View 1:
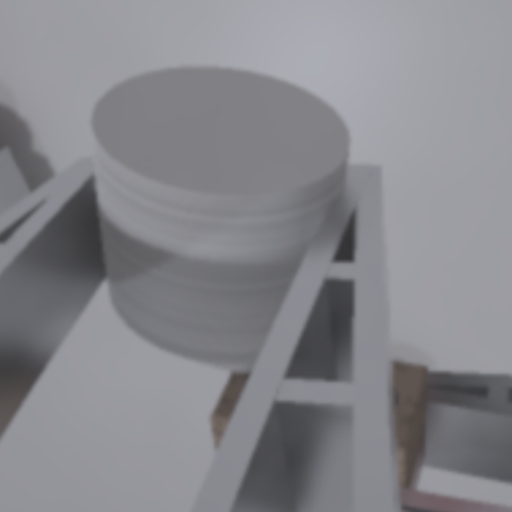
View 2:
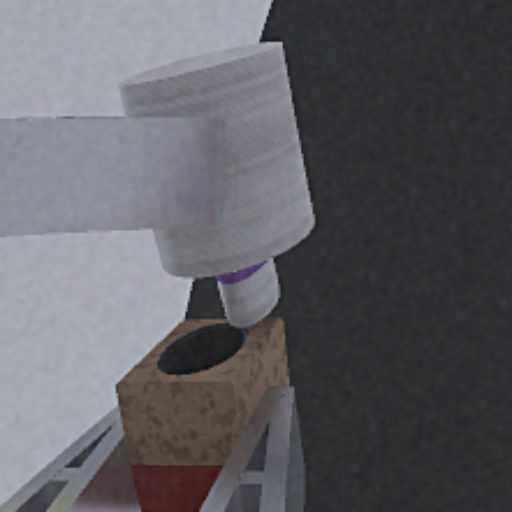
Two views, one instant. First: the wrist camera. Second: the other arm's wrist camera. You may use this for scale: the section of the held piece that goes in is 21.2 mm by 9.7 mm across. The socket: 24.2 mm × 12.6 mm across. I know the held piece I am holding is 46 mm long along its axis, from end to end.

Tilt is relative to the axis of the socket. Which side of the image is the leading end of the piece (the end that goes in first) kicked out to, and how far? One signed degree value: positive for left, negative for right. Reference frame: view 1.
4°

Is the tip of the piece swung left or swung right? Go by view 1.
It's swung left.

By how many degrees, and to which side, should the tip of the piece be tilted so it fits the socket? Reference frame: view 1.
4° to the right

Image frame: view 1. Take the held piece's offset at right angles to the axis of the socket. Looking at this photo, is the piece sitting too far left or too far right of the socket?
It's sitting too far left.

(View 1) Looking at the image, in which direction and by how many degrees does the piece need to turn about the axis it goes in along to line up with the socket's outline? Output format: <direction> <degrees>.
clockwise 4

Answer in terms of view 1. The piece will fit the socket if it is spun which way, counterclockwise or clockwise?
clockwise

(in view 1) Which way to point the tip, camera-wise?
Toward the camera.

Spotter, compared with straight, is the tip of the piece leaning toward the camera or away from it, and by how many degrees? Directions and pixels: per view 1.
Away from the camera, 8°

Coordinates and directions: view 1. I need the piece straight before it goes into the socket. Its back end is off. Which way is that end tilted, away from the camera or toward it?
Toward the camera.

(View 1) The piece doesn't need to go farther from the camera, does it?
No, it doesn't.

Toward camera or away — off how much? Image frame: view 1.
10.3 mm away from the camera.

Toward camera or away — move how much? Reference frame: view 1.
10.3 mm toward the camera.
